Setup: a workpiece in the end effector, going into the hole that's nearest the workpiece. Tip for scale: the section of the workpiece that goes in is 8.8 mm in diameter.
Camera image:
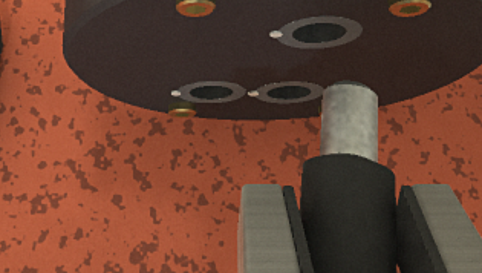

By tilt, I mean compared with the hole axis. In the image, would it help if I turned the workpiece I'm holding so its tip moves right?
No

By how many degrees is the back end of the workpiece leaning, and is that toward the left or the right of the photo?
9°, toward the left.

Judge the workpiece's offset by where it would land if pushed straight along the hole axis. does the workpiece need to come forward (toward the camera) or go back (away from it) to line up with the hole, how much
forward, 1.5 mm

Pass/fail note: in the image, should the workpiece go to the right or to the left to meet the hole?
To the left

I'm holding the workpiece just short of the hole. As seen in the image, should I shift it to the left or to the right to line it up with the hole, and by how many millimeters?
To the left, 3.8 mm

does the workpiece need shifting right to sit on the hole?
no

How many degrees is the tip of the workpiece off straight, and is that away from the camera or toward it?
9°, away from the camera
